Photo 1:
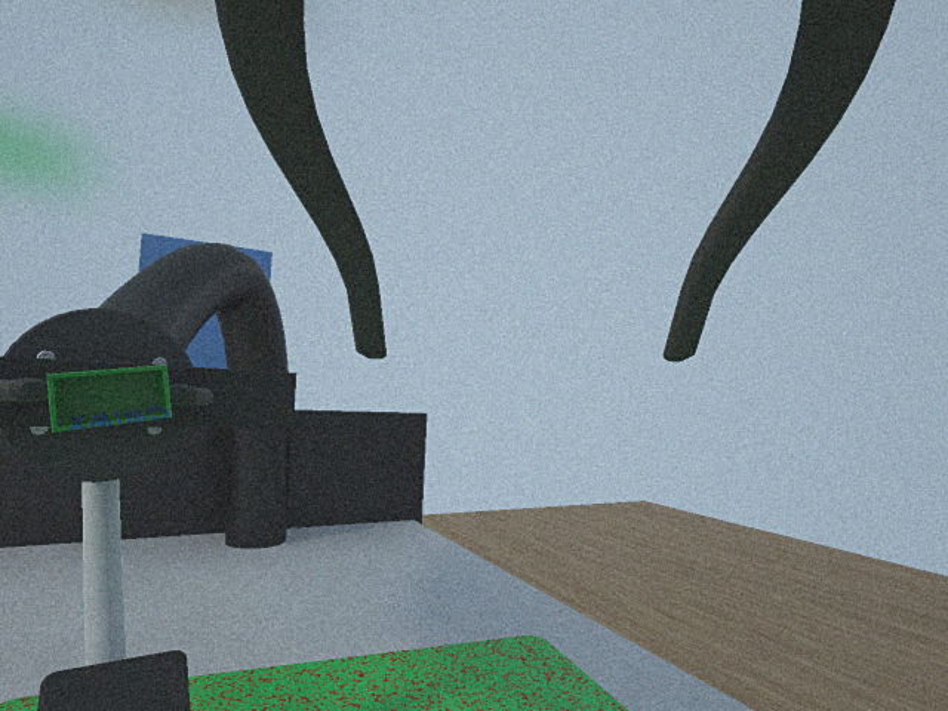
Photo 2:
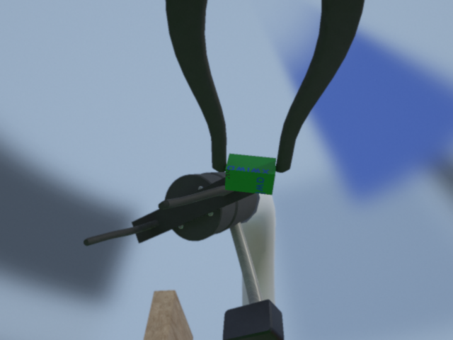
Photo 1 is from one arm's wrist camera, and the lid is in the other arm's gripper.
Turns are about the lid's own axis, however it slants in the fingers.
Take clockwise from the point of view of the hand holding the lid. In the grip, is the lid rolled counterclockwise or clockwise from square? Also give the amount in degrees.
clockwise, 8.8°
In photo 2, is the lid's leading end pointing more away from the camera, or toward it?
away
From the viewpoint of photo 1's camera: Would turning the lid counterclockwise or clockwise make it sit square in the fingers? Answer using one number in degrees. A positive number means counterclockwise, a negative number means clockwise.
-8.8
